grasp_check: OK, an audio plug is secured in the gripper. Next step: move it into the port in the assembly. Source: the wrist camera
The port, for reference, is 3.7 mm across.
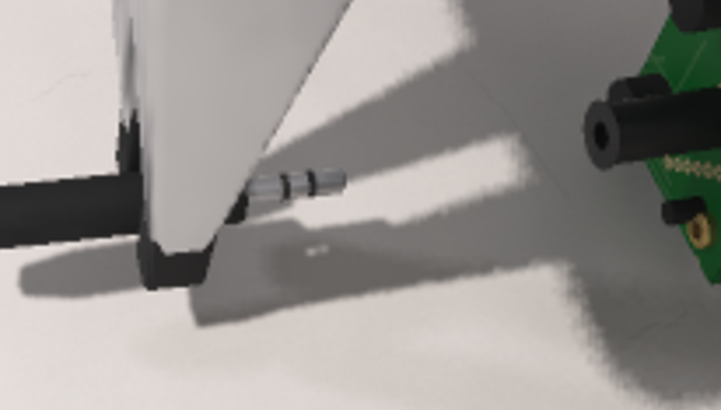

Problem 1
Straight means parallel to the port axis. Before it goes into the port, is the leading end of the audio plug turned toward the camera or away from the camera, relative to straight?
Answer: away
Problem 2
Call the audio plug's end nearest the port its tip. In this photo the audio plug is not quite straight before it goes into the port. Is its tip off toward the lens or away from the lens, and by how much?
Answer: Away from the lens, 4°
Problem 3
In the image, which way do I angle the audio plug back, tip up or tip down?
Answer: Tip up
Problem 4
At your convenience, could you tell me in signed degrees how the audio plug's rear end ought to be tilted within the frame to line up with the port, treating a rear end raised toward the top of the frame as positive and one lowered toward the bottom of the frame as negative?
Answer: -3°
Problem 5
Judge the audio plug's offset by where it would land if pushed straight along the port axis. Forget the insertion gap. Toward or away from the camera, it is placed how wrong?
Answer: Too far away from the camera
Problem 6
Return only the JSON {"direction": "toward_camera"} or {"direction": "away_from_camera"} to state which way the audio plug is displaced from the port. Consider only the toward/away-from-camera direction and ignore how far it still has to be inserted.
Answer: {"direction": "away_from_camera"}
